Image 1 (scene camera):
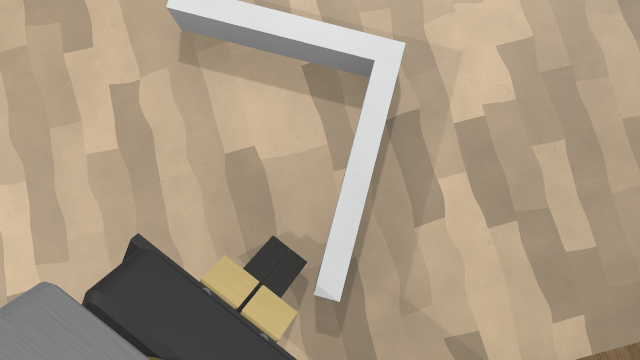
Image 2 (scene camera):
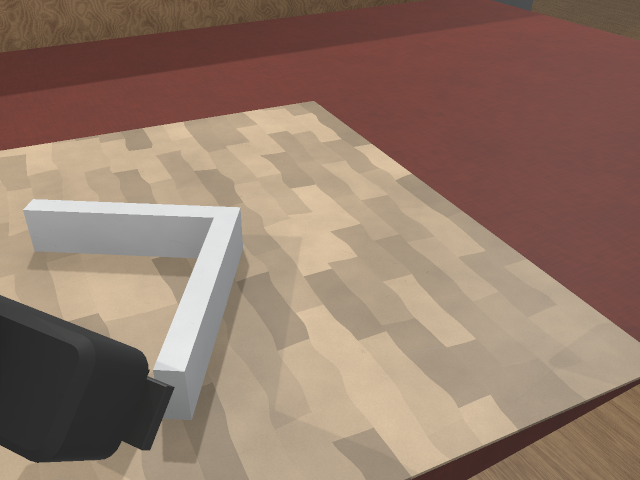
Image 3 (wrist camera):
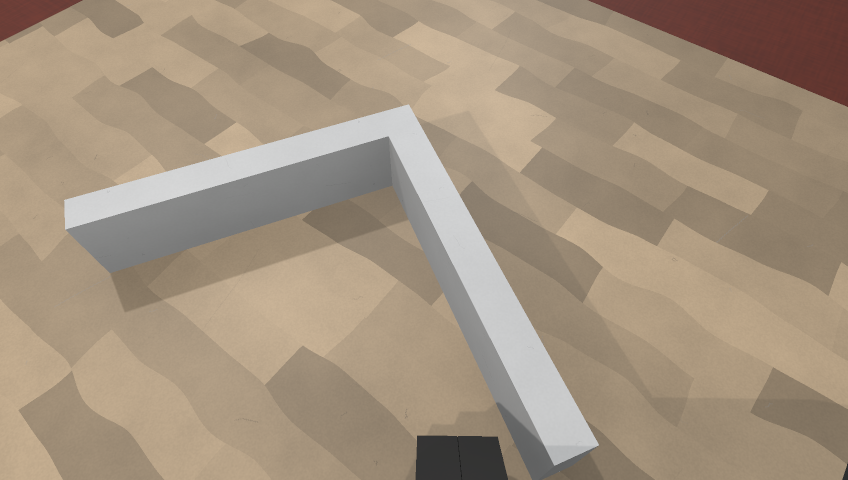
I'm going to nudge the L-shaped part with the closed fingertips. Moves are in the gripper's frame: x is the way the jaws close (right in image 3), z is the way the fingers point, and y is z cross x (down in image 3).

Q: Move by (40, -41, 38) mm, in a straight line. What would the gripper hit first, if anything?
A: The L-shaped part

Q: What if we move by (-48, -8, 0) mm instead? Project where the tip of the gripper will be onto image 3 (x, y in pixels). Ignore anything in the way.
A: (303, 430)

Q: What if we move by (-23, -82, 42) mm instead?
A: (391, 187)

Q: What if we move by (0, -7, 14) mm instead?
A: (454, 415)
